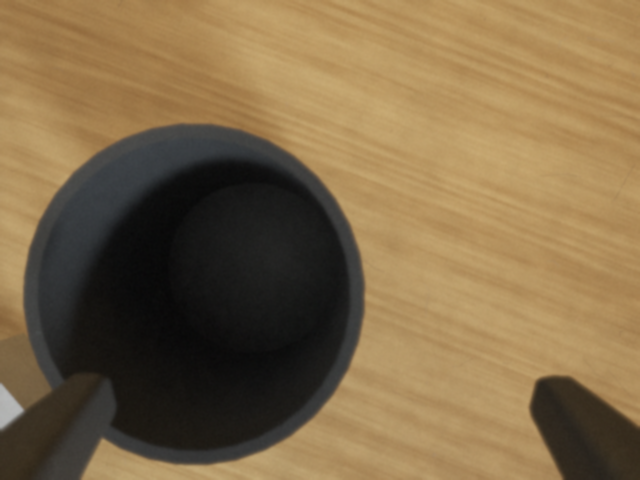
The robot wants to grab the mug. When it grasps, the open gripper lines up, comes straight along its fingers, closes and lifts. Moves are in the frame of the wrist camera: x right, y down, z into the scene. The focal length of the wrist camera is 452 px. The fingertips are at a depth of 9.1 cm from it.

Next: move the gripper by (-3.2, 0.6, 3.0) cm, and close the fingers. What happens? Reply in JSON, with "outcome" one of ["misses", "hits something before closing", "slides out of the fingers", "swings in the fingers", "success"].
{"outcome": "success"}
